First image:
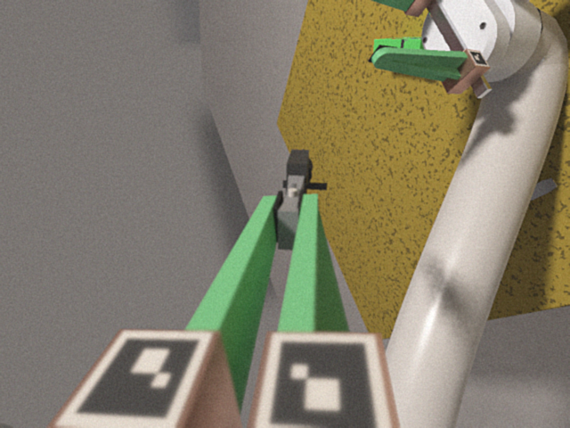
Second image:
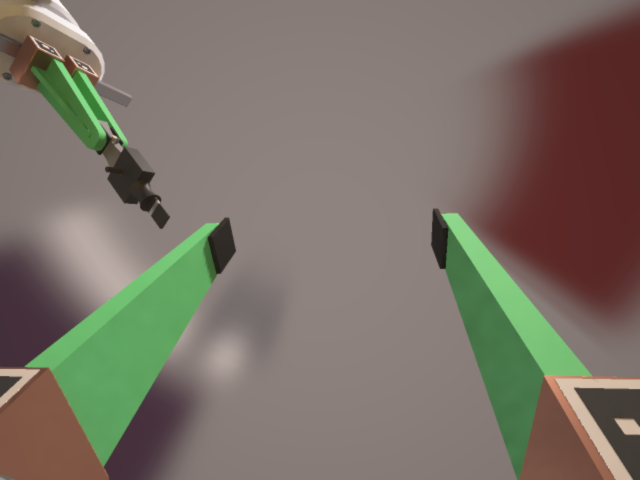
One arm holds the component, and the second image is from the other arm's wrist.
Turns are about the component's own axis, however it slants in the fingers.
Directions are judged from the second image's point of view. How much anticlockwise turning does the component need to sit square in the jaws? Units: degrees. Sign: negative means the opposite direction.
-5.9

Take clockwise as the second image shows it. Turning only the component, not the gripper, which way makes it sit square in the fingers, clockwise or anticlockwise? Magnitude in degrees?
Clockwise, 5.9°

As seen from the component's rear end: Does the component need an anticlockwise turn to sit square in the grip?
Yes
